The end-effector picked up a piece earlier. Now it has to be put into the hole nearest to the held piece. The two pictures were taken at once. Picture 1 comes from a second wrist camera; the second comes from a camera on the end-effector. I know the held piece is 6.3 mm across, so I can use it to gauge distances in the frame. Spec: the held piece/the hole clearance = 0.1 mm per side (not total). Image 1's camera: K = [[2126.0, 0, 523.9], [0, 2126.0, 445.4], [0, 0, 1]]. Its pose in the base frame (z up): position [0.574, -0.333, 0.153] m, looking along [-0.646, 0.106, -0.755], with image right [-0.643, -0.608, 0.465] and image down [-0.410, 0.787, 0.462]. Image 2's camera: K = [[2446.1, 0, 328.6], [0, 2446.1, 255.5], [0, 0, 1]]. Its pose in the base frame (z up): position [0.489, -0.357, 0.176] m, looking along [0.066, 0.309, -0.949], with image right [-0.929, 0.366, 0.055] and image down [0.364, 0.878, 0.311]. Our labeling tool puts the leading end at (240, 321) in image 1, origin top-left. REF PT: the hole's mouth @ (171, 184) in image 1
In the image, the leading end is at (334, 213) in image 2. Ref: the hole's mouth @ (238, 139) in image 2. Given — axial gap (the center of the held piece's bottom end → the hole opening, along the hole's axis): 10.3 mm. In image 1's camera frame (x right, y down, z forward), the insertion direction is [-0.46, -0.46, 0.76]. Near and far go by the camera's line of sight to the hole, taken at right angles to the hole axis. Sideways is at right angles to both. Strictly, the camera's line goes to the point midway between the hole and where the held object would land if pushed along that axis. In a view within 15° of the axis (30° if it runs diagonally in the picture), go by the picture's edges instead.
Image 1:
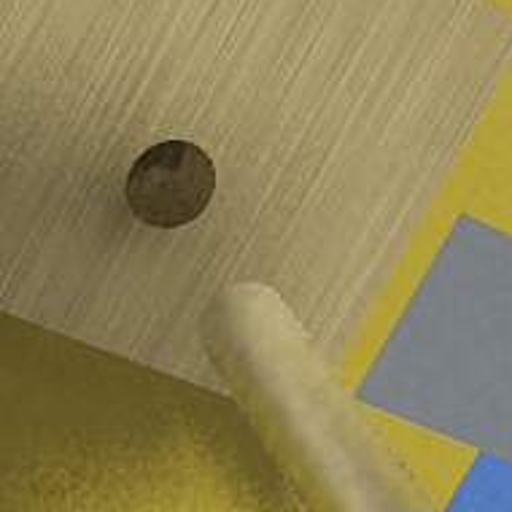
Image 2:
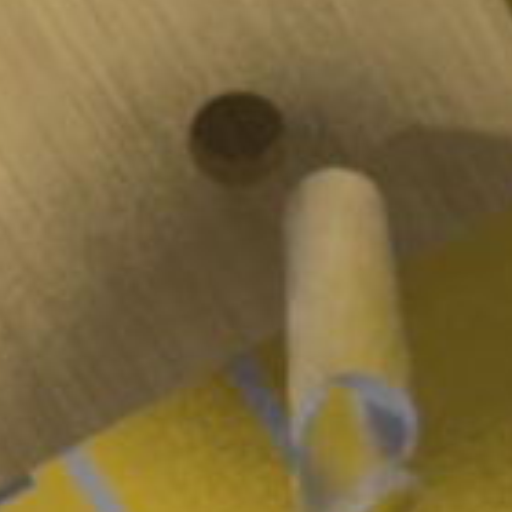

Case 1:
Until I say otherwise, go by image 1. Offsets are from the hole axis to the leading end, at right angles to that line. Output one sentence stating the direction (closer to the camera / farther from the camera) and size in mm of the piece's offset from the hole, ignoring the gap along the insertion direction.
The piece is 5.3 mm farther from the camera.

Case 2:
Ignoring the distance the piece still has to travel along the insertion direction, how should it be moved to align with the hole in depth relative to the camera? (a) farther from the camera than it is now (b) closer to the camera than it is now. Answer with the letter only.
b

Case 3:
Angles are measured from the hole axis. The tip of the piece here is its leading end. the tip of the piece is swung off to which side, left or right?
right
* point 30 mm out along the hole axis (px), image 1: (347, 376)
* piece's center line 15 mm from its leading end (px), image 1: (314, 428)
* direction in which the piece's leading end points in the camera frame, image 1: [-0.41, -0.48, 0.78]
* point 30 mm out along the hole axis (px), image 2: (249, 290)
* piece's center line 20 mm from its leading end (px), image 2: (346, 346)
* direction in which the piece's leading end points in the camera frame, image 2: [-0.03, -0.37, 0.93]
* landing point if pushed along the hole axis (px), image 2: (325, 166)
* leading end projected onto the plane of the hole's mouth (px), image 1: (186, 260)
